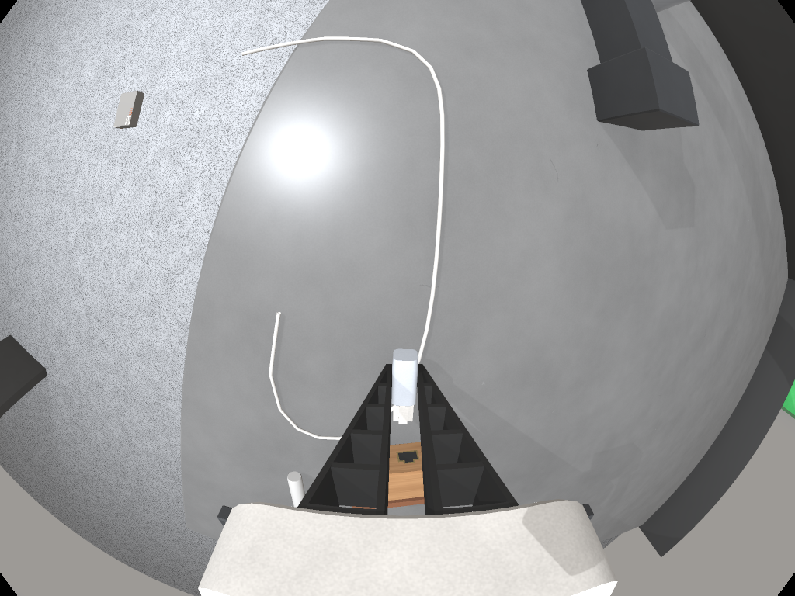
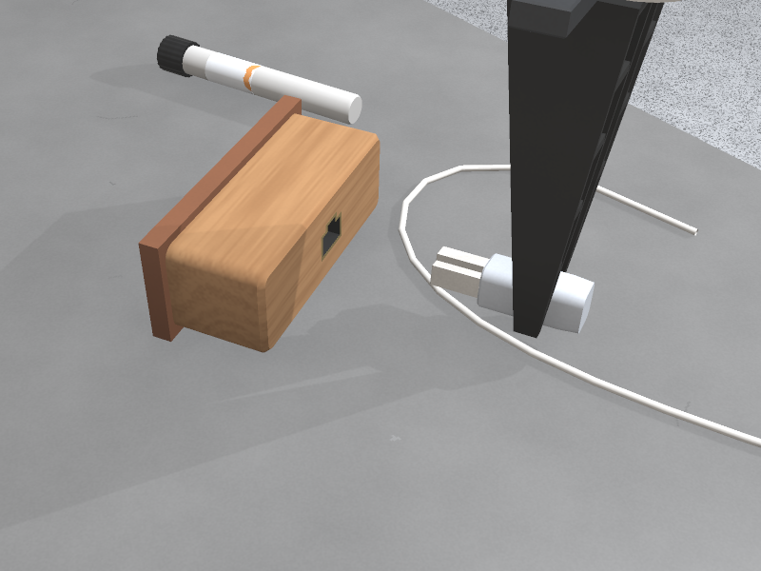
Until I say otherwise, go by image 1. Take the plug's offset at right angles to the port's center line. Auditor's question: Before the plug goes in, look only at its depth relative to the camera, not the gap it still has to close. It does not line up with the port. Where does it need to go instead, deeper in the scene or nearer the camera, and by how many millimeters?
Nearer the camera, 1.9 mm
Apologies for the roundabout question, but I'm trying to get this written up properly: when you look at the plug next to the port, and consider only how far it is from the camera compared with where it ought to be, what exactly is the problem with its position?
It's too far from the camera
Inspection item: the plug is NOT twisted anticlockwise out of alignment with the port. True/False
True
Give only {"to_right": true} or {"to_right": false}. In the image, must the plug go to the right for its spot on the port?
{"to_right": true}
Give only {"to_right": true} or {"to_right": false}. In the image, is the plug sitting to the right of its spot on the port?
{"to_right": false}
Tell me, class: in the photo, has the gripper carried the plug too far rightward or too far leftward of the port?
It has carried it too far leftward.
